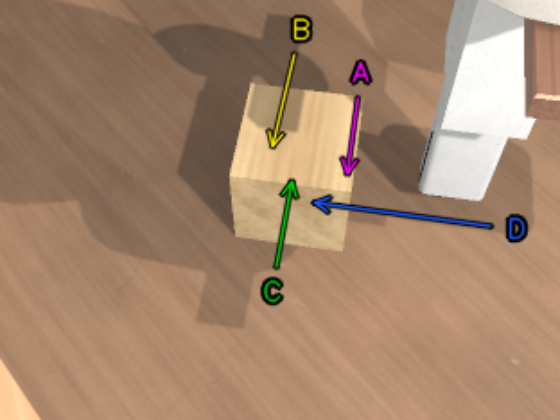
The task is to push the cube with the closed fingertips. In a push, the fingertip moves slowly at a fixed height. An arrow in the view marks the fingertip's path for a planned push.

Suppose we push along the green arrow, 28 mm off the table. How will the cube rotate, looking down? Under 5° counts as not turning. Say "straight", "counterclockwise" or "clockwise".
straight
